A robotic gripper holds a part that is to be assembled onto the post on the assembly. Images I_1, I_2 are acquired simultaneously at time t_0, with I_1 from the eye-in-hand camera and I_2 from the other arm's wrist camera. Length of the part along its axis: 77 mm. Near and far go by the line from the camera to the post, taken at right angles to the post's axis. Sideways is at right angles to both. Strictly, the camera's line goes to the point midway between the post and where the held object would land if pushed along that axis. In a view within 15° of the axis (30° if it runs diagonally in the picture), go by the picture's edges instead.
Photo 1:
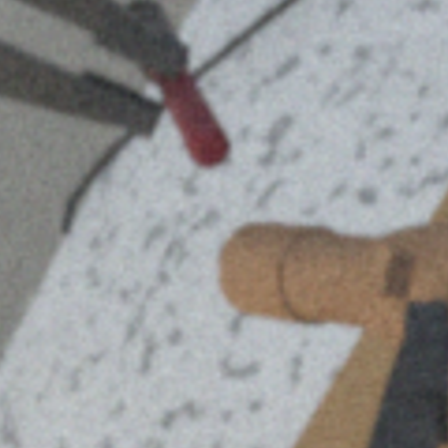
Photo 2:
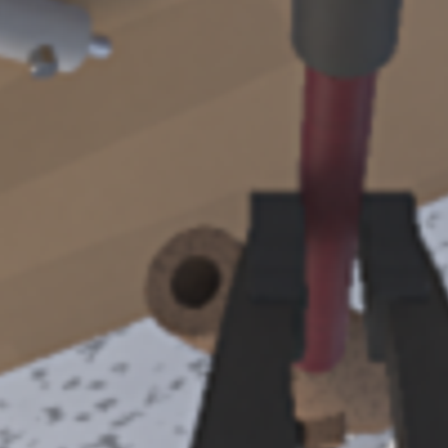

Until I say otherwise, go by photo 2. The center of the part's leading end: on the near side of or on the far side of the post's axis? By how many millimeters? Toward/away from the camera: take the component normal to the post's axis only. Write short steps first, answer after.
Photo 2: leading end at (195,281), post at (315,354)
Photo 1: leading end at (255,268), post at (211,150)
Let g be the gap along the axis, d the offset away from photo 2's camera, and s the offset to the right in photo 2
s ≈ -16.1 mm
In photo 2 it looks -8.3 mm out along the axis: 0.53 g - 0.85 d - 0.07 s = -8.3
In photo 1 it looks 21.2 mm out along the axis: 0.36 g + 0.7 d - 0.62 s = 21.2
Solving: g = 4.3 mm, d = 13.8 mm
Final answer: Far side, 13.8 mm
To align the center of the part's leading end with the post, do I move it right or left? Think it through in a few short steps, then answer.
Leading end at (195,281), post at (315,354)
Gap along the axis ≈ 4.4 mm
Pushed straight on, it lands at (195,263)
Its miss has a component of 122.7 px left
Scale that way ≈ 7.63 px/mm
Offset = 122.7 / 7.63 = 16.1 mm
Final answer: Right
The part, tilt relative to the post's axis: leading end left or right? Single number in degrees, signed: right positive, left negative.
-24
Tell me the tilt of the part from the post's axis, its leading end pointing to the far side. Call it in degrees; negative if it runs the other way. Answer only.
-19
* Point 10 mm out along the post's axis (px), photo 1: (221,170)
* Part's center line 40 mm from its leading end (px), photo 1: (416,287)
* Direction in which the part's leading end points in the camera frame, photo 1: [-0.69, -0.02, 0.72]
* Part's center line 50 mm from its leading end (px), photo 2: (325,361)
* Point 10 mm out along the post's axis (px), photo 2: (311,393)
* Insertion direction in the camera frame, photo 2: [-0.01, -0.69, -0.72]
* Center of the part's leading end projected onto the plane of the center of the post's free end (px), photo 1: (249,258)
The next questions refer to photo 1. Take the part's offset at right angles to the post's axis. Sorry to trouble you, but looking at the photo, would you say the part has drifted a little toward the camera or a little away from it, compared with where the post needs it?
away
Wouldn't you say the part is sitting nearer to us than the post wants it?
No
